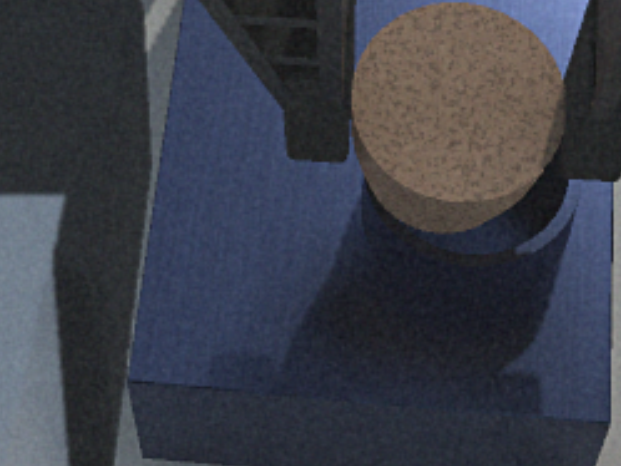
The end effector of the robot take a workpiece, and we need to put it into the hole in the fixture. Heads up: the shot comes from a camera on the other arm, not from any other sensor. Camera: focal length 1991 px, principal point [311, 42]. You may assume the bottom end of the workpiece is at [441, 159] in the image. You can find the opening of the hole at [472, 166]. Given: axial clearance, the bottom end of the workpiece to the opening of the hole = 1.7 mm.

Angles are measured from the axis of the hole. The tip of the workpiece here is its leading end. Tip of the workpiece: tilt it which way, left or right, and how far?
4° to the right

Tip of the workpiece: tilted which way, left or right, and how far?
4° to the left

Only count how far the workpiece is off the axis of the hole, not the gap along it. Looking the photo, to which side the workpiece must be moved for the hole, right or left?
Right

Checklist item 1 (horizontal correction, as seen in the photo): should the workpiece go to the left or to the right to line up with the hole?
Right

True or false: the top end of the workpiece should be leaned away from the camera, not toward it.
True

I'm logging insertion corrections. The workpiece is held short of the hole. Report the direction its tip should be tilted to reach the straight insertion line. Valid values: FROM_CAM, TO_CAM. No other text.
TO_CAM
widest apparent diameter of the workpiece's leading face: 155 px
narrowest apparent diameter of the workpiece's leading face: 143 px
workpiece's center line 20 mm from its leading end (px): [456, 108]
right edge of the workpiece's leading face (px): [517, 172]
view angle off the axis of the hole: 28 deg
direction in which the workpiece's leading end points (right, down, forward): [-0.05, 0.41, 0.91]
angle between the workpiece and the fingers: 5 deg
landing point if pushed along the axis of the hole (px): [440, 164]
